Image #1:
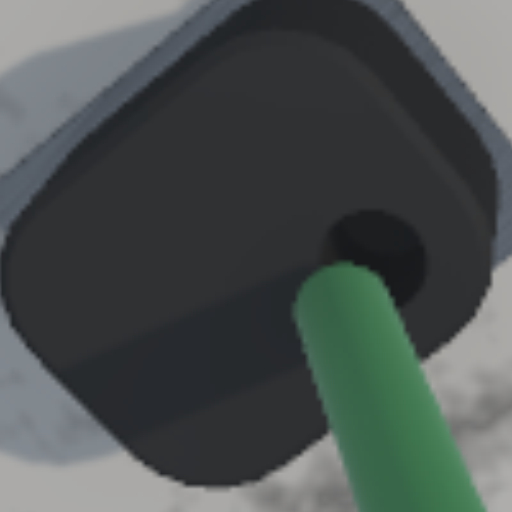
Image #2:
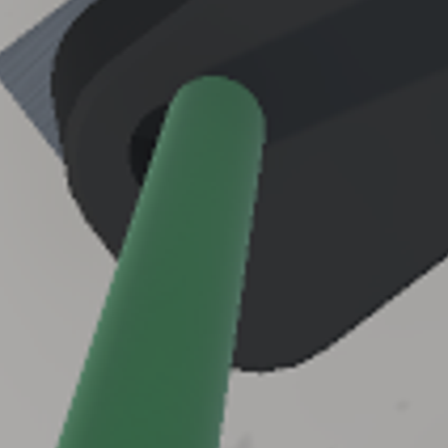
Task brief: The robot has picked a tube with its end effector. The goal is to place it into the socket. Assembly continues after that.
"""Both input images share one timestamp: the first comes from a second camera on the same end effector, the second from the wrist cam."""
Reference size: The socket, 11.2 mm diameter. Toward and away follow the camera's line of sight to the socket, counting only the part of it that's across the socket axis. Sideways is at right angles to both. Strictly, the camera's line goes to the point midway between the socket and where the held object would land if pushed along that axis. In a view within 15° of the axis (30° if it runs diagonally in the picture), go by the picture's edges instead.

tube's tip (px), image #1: (343, 310)
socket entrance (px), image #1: (373, 262)
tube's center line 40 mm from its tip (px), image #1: (408, 478)
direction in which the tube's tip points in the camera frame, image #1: [-0.25, -0.46, 0.85]
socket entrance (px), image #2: (182, 154)
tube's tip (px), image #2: (215, 124)
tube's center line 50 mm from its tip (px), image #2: (164, 340)
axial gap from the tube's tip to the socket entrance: 2.9 mm
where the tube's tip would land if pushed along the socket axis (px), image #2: (211, 115)
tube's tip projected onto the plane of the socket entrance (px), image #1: (345, 300)
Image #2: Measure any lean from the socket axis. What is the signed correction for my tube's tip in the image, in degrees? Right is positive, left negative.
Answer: -12°
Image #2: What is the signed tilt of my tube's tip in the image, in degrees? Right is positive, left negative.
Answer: 12°
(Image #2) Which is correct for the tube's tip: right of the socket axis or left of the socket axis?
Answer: right
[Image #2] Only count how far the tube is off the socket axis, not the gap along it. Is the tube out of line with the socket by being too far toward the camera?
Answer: Yes
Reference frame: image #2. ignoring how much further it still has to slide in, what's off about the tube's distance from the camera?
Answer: it's too close
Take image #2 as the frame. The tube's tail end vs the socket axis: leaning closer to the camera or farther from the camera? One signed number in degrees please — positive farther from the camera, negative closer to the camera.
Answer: -7
